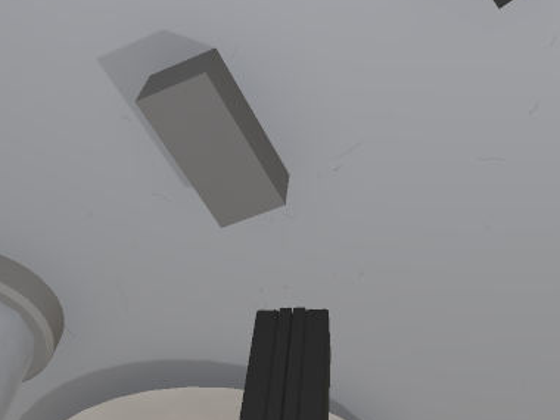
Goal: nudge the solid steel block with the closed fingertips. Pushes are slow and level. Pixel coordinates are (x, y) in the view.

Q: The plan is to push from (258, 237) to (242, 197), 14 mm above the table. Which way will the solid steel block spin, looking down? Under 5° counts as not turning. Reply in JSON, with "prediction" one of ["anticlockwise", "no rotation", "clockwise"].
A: {"prediction": "no rotation"}
